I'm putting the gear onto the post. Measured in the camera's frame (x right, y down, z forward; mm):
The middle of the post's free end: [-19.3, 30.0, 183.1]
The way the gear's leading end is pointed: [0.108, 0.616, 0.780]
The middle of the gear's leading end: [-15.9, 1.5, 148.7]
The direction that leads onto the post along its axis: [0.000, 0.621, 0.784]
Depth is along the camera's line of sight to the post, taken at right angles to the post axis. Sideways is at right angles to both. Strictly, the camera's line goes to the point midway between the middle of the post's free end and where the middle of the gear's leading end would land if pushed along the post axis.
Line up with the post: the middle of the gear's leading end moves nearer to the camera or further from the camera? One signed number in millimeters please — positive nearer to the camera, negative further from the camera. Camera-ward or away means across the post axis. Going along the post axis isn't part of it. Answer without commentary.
0.3

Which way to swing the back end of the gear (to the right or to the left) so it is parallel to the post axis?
right

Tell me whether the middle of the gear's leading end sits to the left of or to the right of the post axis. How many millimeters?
right, 3.5 mm
